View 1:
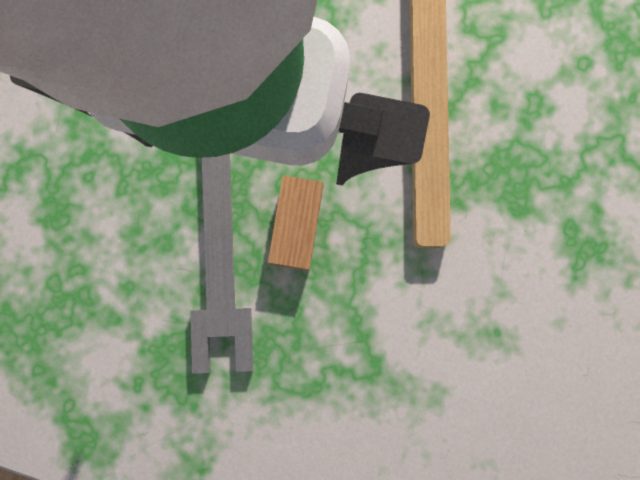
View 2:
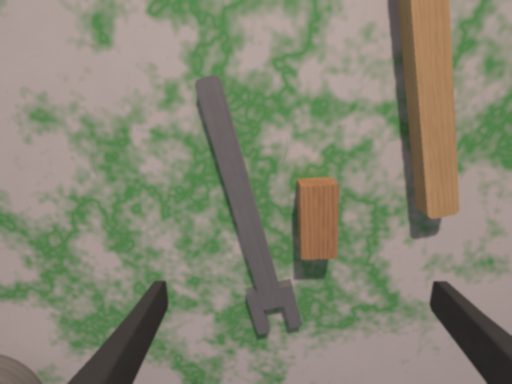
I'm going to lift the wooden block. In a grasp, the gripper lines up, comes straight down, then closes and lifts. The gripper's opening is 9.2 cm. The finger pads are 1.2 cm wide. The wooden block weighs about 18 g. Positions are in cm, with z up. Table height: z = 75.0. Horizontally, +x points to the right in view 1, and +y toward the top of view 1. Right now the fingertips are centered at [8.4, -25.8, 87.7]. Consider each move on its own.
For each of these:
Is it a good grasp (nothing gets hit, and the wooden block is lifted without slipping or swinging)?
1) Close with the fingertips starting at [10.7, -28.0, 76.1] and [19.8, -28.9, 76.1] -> No
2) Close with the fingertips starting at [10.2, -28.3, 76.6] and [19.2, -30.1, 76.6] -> No
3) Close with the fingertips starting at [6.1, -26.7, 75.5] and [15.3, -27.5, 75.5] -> No
